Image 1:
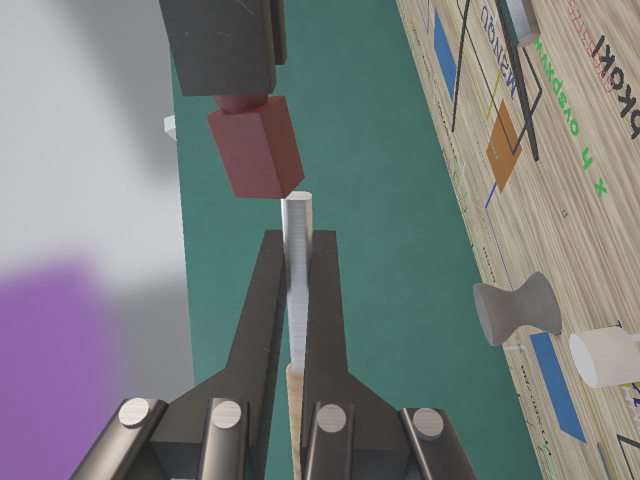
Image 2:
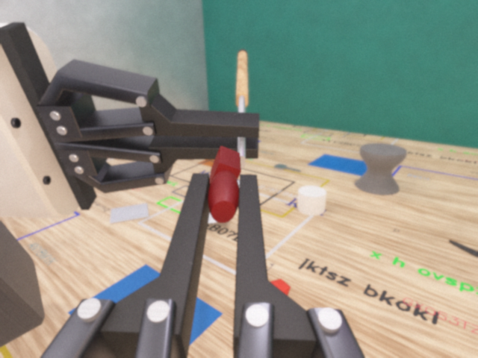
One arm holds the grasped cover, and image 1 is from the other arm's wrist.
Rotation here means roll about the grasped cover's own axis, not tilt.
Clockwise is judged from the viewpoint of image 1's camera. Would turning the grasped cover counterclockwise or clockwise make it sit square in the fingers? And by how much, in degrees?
22.0 degrees counterclockwise
